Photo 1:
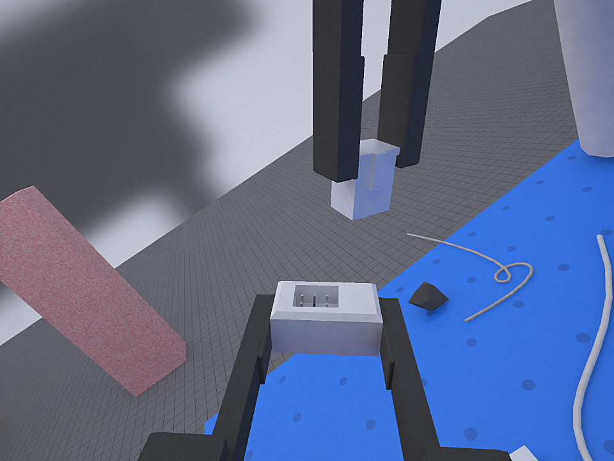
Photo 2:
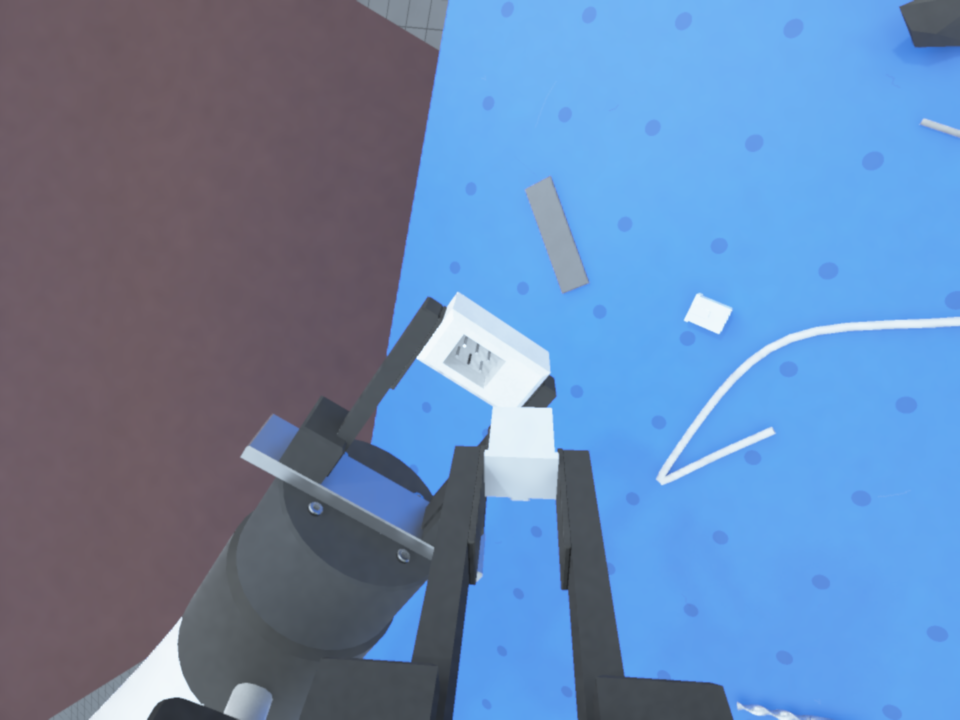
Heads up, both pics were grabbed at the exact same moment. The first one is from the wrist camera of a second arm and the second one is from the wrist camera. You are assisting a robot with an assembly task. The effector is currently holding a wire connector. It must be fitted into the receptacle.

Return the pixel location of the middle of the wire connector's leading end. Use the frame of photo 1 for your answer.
(359, 208)
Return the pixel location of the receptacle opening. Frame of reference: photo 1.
(316, 295)
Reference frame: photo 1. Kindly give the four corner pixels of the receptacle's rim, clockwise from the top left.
(295, 284), (338, 285), (339, 307), (292, 306)
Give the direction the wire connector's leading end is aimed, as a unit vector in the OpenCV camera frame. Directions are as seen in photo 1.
[-0.01, 0.87, 0.49]
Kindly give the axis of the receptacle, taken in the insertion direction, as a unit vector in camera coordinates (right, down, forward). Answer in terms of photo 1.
[0.01, 0.89, 0.45]
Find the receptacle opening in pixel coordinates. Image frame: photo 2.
(474, 362)
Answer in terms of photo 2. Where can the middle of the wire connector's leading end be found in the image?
(521, 424)
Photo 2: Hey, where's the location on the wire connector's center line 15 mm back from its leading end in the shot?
(521, 464)
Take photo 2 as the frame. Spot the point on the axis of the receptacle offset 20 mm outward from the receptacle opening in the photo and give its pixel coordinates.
(467, 396)
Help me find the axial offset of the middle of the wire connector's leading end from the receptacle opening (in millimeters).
29 mm
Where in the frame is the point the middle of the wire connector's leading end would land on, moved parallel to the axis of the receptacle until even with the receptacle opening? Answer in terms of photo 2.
(522, 370)
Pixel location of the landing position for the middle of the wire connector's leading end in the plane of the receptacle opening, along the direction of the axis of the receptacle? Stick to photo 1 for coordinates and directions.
(354, 285)
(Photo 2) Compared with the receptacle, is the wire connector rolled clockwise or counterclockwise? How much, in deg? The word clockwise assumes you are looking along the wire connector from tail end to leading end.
Counterclockwise, 35.0 degrees
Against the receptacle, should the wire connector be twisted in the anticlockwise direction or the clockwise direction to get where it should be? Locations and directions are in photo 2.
clockwise
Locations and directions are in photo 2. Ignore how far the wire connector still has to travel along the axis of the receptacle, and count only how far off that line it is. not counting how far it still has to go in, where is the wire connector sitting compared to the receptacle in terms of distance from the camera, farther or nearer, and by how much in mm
farther, 1 mm
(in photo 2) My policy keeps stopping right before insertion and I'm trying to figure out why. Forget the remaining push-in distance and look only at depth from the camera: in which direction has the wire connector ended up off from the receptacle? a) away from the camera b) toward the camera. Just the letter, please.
a
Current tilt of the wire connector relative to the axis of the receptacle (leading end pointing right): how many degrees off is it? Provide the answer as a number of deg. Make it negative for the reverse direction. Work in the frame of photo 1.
-1.3
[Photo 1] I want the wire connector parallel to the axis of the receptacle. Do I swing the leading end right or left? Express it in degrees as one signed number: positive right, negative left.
+1.3
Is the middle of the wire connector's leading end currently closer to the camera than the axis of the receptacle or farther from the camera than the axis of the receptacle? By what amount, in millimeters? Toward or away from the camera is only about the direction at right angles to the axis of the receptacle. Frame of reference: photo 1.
Farther, 7 mm
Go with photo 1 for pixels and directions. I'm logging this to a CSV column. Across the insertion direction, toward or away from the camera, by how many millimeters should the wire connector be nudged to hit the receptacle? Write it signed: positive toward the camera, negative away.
7
